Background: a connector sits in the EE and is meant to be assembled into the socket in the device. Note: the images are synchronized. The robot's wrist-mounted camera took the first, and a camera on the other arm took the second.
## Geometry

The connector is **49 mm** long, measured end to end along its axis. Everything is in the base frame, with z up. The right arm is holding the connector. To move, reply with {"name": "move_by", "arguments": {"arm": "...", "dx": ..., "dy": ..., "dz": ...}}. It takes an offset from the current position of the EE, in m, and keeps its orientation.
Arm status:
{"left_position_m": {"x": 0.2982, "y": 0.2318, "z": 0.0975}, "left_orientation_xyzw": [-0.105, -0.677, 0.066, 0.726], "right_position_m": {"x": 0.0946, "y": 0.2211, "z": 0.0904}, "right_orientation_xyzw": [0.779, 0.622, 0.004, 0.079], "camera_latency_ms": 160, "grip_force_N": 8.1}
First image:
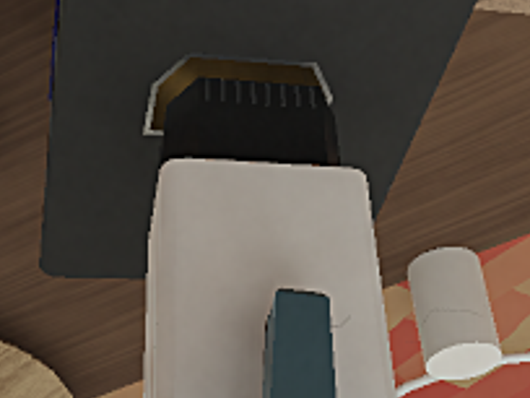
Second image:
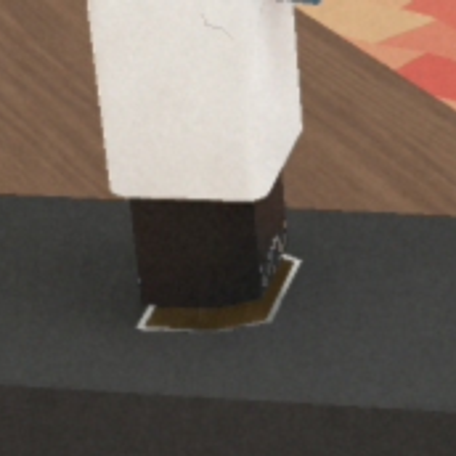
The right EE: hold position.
{"name": "move_by", "arguments": {"arm": "right", "dx": 0.0000, "dy": 0.0000, "dz": 0.0000}}

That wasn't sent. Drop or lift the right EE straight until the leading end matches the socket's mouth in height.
{"name": "move_by", "arguments": {"arm": "right", "dx": 0.0000, "dy": 0.0000, "dz": -0.0028}}
